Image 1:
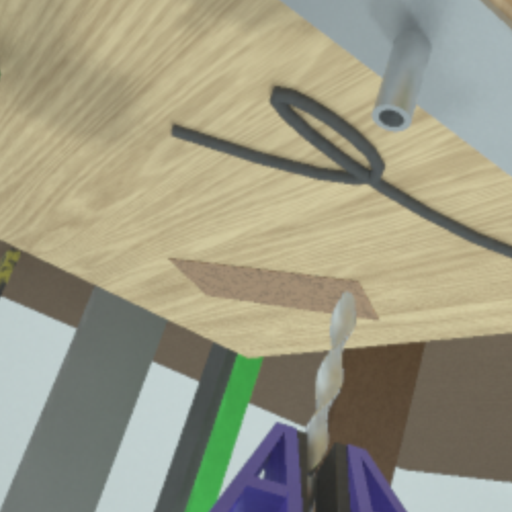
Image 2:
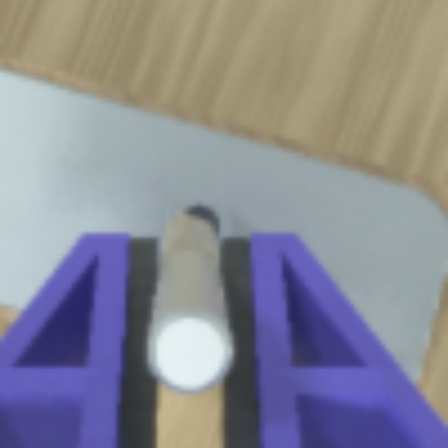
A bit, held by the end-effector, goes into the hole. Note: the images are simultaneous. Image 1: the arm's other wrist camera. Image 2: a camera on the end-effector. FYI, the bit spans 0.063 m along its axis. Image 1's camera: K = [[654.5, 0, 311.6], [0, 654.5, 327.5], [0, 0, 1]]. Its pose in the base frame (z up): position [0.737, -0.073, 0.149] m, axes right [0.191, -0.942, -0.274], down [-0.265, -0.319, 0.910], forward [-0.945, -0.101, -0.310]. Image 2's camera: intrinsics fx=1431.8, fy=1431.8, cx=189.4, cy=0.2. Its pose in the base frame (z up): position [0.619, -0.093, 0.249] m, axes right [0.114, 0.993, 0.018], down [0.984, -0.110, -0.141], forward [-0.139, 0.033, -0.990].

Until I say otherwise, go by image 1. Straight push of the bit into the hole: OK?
Not yet. Swing the bit's tail end 2° left and 5° away from the camera, pivoting on its leading end. Shift the bit 1.9 mm left. Then slide it straight in.
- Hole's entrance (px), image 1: (391, 118)
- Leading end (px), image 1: (349, 297)
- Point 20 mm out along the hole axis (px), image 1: (367, 199)
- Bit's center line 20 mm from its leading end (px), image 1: (325, 395)
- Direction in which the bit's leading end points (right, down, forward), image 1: [0.23, -0.89, 0.39]
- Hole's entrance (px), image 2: (199, 226)
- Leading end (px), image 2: (189, 232)
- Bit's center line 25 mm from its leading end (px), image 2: (189, 265)
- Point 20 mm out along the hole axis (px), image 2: (203, 229)
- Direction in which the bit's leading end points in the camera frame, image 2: [0.00, 0.05, 1.00]
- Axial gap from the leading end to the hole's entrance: 41.2 mm
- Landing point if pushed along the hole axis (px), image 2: (184, 226)
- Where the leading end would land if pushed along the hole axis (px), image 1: (399, 122)
